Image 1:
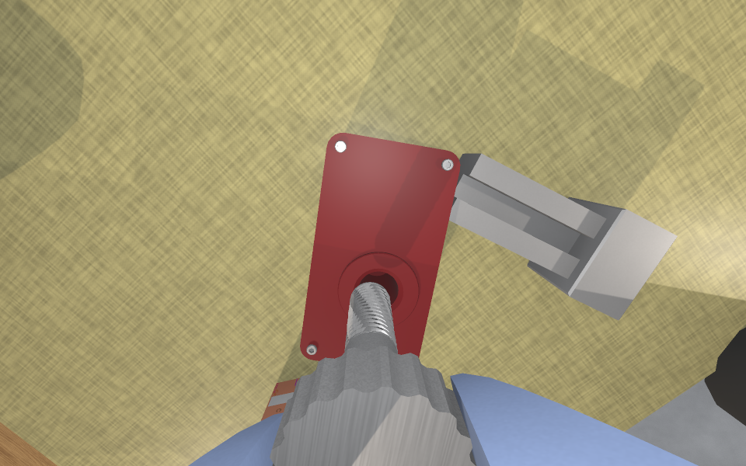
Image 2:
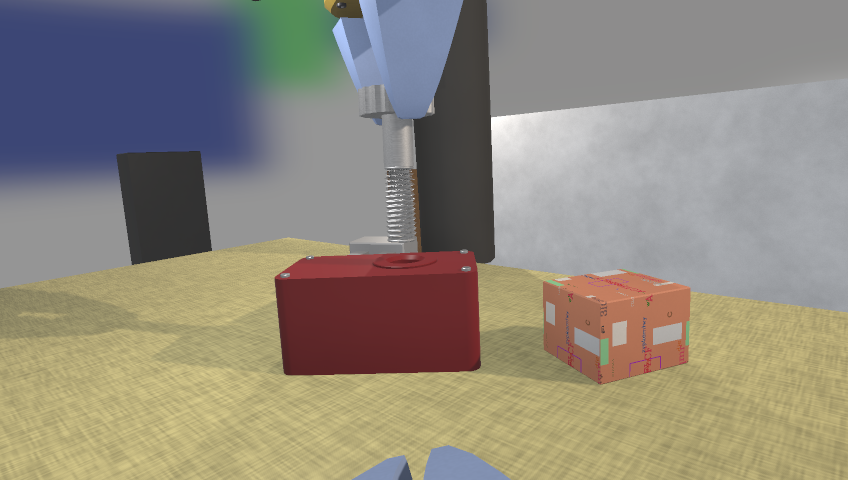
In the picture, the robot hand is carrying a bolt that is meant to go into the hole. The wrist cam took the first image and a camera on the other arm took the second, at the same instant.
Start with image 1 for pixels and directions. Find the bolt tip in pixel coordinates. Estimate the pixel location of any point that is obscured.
(369, 299)
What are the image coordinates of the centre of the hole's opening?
(378, 292)
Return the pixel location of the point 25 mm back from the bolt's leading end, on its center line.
(370, 331)
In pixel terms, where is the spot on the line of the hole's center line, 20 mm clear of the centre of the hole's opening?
(379, 312)
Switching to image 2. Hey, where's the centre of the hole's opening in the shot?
(405, 259)
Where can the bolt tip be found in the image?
(401, 240)
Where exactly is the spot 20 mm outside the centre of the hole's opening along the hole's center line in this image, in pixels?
(403, 222)
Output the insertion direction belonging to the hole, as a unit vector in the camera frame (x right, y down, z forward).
[0.05, 0.99, 0.15]
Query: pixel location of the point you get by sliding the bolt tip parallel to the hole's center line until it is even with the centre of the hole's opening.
(403, 260)
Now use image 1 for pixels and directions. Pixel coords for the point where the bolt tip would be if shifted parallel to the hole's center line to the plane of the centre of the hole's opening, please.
(370, 289)
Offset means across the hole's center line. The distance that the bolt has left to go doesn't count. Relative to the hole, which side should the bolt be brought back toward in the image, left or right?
Right
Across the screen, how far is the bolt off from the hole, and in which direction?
4 mm to the left
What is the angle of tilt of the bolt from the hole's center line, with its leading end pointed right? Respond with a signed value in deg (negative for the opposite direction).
-1
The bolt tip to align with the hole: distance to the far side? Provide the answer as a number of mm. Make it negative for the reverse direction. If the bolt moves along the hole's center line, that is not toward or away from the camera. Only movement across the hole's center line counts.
1
